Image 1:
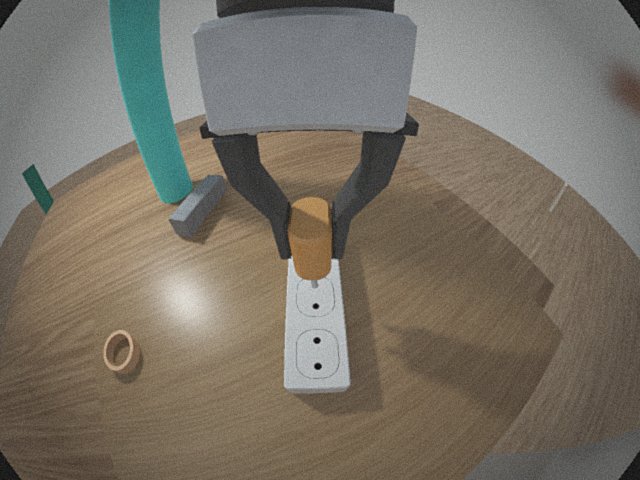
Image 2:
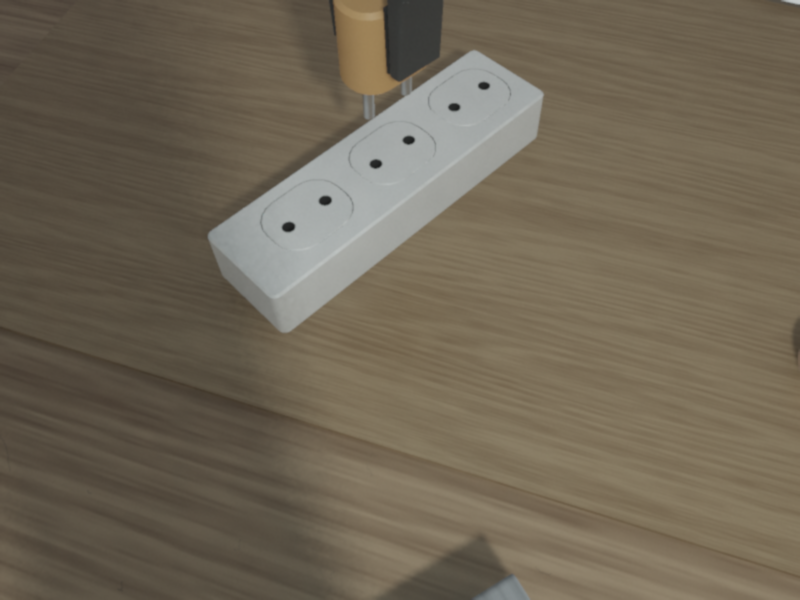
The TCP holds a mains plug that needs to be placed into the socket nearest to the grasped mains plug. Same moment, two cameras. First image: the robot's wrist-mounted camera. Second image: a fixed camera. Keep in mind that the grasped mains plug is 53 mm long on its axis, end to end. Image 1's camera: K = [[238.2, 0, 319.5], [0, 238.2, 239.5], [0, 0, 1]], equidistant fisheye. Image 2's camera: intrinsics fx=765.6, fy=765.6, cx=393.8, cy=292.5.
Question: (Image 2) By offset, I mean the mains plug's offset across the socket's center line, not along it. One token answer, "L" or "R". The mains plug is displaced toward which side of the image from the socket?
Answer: L

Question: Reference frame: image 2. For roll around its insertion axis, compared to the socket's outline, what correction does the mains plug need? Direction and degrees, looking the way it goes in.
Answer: Counterclockwise 2°

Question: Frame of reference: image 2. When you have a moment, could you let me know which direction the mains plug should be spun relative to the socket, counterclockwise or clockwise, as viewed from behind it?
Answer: Counterclockwise

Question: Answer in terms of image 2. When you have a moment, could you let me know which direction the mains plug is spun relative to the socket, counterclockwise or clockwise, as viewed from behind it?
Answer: Clockwise
